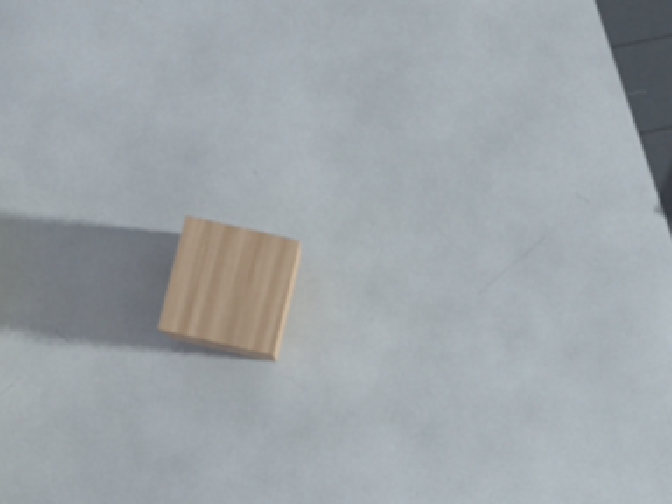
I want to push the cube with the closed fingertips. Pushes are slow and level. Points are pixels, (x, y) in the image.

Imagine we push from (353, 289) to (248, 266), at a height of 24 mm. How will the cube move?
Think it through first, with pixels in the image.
In the image, it goes mostly left.
The center of mass is at (232, 291).
The push's line passes above the center of mass.
Pushing left, above the center of mass, turns it counterclockwise.
Answer: It slides, and turns counterclockwise by about 25° (seen from above).
